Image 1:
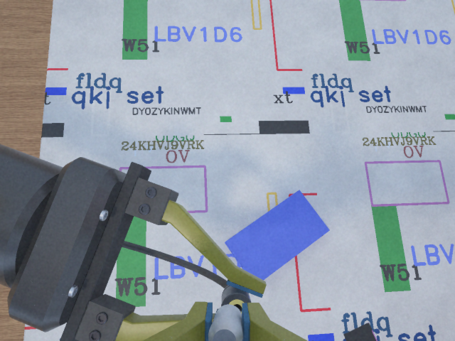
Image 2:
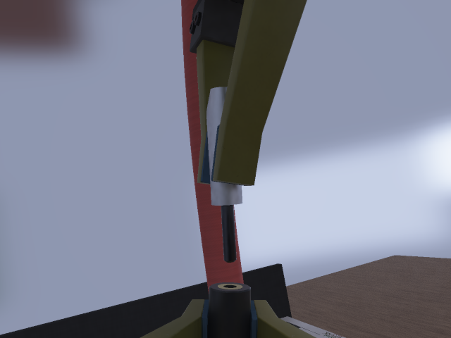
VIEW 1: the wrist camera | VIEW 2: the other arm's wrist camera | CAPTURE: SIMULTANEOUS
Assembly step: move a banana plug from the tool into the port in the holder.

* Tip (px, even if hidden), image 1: (230, 311)
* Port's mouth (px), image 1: (236, 309)
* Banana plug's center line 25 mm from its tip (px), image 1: (227, 322)
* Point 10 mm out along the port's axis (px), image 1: (237, 315)
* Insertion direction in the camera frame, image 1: [-0.01, 0.11, 0.99]
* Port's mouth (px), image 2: (230, 286)
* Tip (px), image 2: (230, 261)
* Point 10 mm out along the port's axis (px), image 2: (230, 254)
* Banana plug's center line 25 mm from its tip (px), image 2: (225, 181)
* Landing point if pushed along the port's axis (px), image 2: (229, 288)
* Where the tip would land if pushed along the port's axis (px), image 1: (229, 306)
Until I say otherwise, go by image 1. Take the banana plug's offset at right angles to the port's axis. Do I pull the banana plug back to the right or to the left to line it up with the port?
right
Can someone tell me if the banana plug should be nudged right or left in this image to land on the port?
It should be nudged right.
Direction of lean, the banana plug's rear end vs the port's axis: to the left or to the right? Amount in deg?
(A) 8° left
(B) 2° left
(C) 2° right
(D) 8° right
B
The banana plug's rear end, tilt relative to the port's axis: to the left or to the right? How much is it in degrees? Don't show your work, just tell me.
2° left
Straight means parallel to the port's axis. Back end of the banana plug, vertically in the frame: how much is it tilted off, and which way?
6°, up
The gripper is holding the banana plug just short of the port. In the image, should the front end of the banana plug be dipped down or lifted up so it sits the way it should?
up
